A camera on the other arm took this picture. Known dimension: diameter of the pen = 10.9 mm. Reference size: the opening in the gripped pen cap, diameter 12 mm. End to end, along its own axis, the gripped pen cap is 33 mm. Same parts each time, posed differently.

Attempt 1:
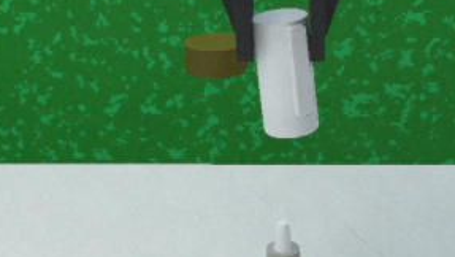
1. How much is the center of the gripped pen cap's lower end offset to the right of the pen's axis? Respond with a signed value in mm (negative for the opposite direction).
+3
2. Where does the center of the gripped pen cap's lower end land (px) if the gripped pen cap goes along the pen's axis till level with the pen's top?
x=292, y=212
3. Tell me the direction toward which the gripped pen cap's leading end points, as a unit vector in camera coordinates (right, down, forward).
[0.11, 0.95, 0.28]

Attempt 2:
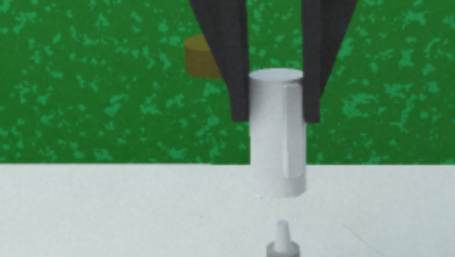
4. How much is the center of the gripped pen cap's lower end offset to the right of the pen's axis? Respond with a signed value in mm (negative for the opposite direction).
-1
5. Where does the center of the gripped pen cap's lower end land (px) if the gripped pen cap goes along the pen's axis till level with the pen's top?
x=279, y=228
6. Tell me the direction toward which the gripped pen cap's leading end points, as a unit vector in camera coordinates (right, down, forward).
[0.02, 0.98, 0.18]

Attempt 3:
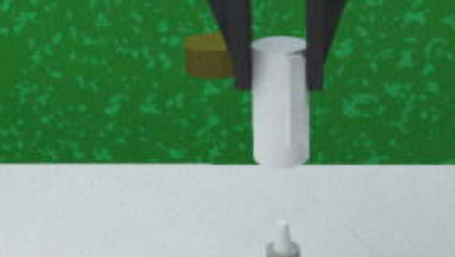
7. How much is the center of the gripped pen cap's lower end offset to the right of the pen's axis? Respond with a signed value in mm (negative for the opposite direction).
0
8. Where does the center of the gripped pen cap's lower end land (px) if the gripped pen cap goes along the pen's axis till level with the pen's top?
x=282, y=222
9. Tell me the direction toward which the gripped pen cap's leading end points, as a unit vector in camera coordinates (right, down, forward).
[0.02, 0.96, 0.28]

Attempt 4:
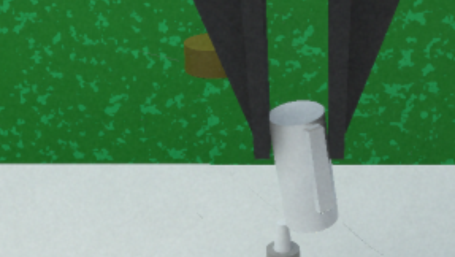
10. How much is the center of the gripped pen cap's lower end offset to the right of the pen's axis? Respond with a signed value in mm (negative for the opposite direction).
+8
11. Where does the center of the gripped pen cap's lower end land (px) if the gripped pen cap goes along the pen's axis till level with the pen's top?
x=311, y=227
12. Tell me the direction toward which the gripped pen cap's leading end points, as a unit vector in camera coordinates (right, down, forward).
[0.14, 0.93, 0.34]

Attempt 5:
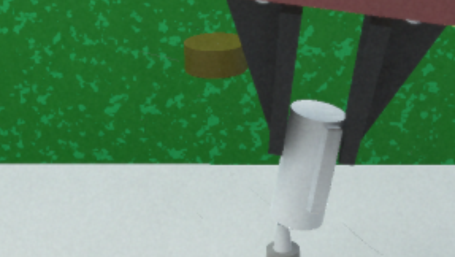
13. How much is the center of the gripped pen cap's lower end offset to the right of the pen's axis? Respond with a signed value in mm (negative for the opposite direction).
+4
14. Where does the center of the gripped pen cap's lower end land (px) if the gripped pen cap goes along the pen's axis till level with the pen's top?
x=296, y=222
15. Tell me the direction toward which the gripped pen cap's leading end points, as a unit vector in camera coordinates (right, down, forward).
[-0.18, 0.95, 0.27]

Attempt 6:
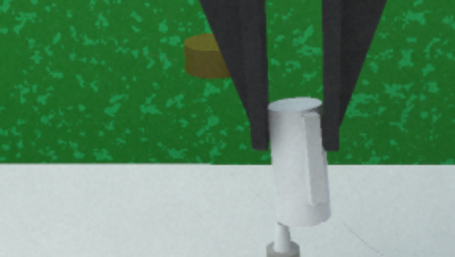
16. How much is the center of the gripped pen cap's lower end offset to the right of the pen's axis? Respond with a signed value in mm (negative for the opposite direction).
+6
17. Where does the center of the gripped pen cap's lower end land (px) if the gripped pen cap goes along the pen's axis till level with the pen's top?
x=304, y=223
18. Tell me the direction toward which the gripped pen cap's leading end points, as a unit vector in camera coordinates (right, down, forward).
[0.09, 0.98, 0.16]

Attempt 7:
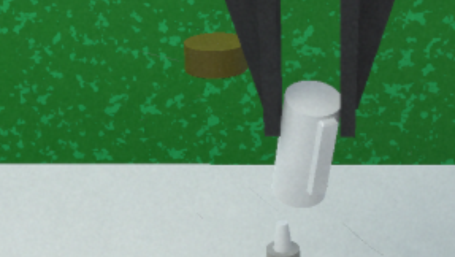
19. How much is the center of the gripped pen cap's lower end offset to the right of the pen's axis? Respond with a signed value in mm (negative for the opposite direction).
+5
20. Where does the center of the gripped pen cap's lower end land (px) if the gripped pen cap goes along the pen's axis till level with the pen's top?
x=299, y=219
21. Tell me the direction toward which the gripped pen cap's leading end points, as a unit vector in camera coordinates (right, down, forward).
[-0.10, 0.83, 0.55]

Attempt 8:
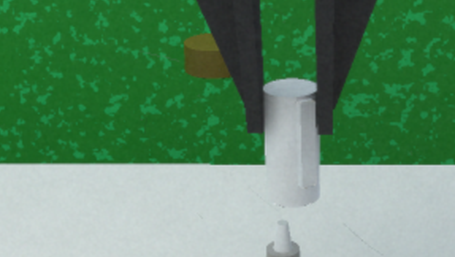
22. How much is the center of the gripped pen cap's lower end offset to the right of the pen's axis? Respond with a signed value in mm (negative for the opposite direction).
+3
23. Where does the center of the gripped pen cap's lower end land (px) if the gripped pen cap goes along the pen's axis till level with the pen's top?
x=293, y=215
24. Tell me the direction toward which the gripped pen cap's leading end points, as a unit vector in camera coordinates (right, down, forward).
[0.03, 0.96, 0.28]
